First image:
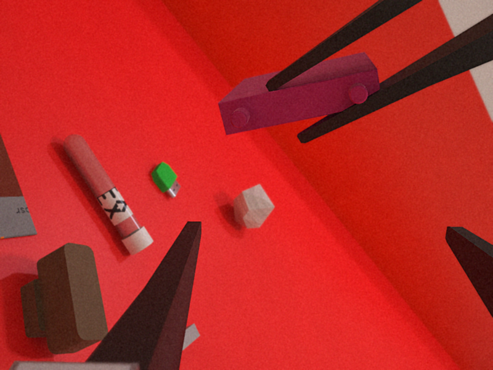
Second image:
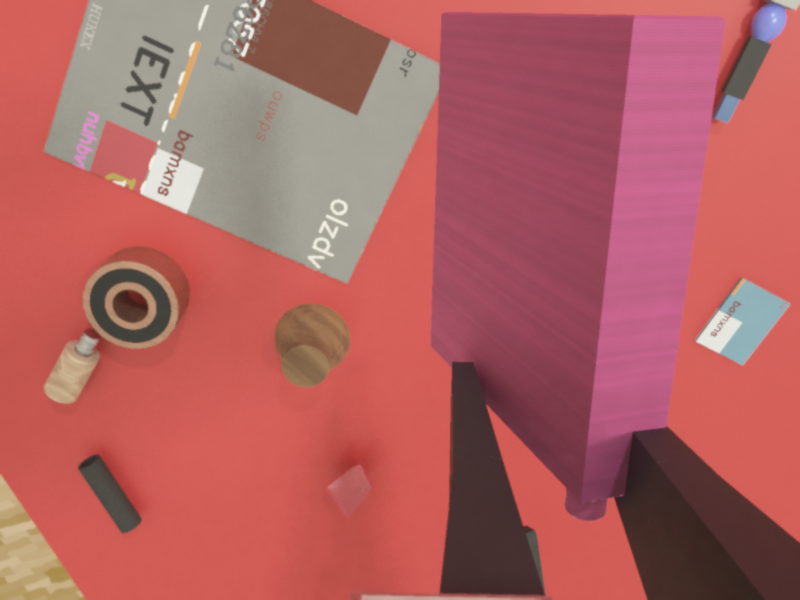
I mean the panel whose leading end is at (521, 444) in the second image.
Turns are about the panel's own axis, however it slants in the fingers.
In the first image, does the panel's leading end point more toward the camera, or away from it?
toward

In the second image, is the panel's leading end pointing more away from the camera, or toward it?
away

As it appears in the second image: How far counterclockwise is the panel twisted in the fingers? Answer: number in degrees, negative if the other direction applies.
19

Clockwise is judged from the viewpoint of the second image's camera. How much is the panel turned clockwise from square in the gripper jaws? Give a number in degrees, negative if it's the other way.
-19
